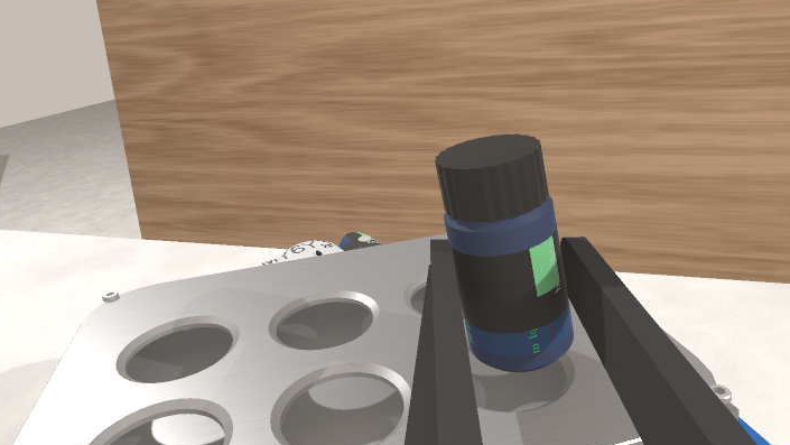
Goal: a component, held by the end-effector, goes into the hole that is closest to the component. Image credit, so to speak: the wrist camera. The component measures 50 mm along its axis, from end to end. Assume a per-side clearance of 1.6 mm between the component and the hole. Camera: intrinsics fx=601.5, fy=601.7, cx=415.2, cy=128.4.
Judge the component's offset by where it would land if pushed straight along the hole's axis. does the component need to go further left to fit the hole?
yes

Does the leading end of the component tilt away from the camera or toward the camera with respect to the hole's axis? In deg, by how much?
away, 1°

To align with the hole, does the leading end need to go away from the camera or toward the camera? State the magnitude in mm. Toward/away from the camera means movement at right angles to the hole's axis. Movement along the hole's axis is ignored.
toward, 1.0 mm

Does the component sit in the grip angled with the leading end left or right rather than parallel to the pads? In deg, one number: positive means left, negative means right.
-10

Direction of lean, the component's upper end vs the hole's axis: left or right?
left
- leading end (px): (522, 344)
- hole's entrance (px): (506, 367)
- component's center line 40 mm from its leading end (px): (494, 191)
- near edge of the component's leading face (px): (524, 372)
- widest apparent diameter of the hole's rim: 117 px
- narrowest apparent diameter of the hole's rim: 71 px
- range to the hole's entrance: 16.0 cm
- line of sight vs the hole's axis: 55°
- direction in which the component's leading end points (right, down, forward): [0.20, 0.95, 0.23]

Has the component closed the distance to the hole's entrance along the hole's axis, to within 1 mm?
no
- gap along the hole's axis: 5.7 mm
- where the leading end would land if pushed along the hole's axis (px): (523, 364)
